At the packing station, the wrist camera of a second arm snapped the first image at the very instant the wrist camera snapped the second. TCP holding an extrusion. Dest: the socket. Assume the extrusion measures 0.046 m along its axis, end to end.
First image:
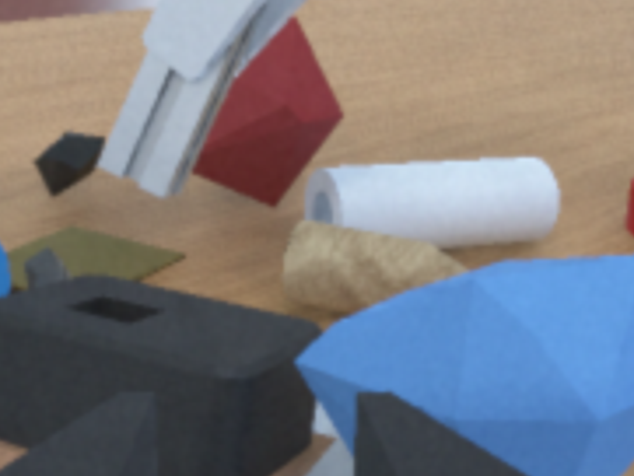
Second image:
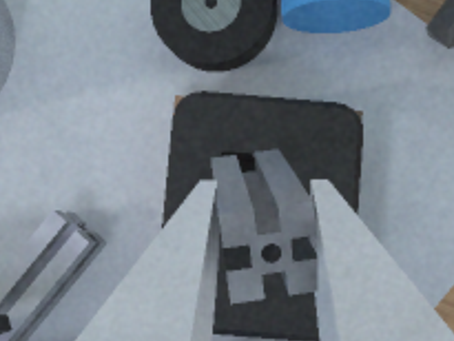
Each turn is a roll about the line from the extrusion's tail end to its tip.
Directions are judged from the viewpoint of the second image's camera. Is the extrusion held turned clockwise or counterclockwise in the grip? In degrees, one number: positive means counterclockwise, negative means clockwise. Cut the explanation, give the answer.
6
